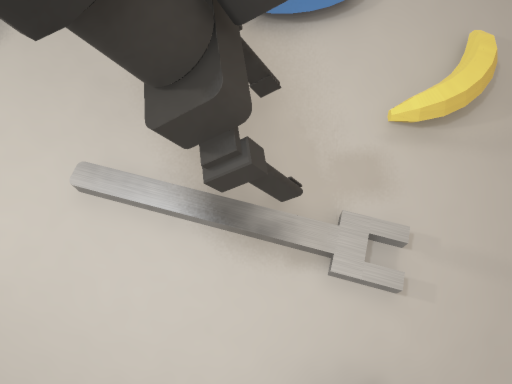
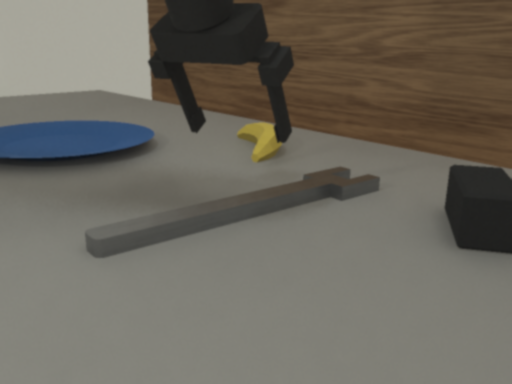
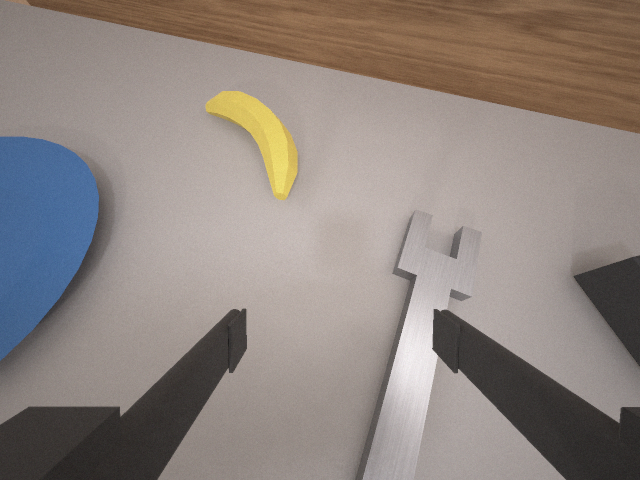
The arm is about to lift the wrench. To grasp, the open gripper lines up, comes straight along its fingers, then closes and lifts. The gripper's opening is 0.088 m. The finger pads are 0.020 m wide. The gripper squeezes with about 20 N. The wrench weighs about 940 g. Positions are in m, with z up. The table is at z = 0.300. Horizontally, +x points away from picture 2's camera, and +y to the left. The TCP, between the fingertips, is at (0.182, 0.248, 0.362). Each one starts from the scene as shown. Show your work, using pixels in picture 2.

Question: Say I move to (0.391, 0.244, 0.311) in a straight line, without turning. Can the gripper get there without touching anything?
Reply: Path of the gripper's tip: (240, 131) to (247, 140)
Height above the table: 0.062 m to 0.011 m
After 0.177 m, a finger hits the banana at (273, 147).
Answer: No

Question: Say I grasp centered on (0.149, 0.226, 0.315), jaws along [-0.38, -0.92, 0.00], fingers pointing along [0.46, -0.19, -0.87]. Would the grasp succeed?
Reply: Open fingertips: (220, 183) and (307, 194)
Their height above the table: 0.015 m
Way in: clear.
The fingers overlap it by 0.006 m from their tips.
They meet a corner or a slope.
That's too steep for friction to hold.
Answer: No.

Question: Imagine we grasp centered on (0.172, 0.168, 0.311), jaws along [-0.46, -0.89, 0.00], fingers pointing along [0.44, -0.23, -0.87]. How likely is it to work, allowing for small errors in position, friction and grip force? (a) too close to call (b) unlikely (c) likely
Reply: Open fingertips: (280, 179) and (365, 192)
Their height above the table: 0.011 m
Way in: clear.
The fingers overlap it by 0.010 m from their tips.
They meet a corner or a slope.
That's too steep for friction to hold.
Answer: b
